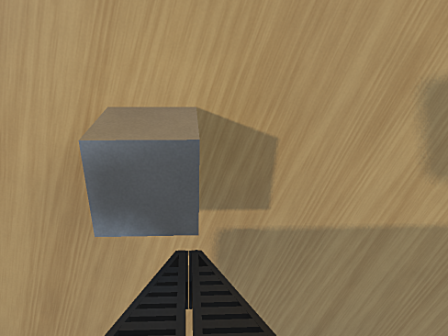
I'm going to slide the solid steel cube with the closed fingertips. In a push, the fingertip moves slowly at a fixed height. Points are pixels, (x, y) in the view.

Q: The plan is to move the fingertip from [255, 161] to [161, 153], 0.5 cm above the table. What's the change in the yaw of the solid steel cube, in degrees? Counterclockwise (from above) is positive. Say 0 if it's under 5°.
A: 0
